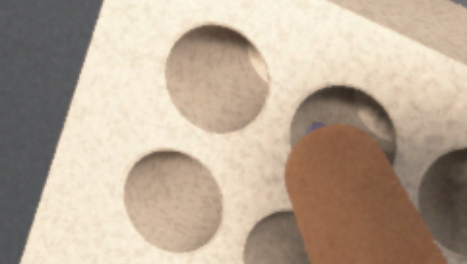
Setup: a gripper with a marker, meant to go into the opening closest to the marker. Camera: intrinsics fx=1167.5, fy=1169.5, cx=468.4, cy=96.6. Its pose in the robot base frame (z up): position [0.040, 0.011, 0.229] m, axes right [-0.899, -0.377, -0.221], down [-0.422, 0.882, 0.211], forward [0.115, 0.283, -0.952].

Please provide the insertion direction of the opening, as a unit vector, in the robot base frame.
[0.00, 0.00, -1.00]
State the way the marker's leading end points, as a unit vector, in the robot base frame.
[0.47, 0.10, -0.88]
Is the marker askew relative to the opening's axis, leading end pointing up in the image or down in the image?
up
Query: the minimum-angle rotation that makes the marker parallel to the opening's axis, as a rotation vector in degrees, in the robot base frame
[-6, 28, 0]
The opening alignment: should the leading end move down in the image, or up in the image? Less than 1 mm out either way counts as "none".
down
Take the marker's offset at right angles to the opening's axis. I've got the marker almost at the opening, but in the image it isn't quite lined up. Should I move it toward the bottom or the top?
bottom
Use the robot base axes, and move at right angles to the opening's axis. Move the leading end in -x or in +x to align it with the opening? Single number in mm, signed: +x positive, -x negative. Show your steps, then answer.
Move right ≈ 2.5 mm, along [-0.92, -0.39, 0.00]
Move down in the image ≈ 4.3 mm, along [-0.39, 0.92, 0.00]
x: 2.5 × -0.92 + 4.3 × -0.39 = -4.0 mm
Final answer: -4.0
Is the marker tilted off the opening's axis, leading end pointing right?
no
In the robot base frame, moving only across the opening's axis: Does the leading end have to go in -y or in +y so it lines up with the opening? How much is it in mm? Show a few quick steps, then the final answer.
Move right ≈ 2.5 mm, along [-0.92, -0.39, 0.00]
Move down in the image ≈ 4.3 mm, along [-0.39, 0.92, 0.00]
y: 2.5 × -0.39 + 4.3 × 0.92 = 3.0 mm
Final answer: +y, 3.0 mm
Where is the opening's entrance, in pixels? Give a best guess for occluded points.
(341, 141)
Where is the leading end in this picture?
(314, 125)
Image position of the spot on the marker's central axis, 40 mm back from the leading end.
(356, 218)
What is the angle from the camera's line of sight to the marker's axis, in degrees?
21 deg
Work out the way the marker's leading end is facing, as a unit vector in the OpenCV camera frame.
[-0.27, -0.30, 0.92]
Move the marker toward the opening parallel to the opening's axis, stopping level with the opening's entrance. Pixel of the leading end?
(327, 116)
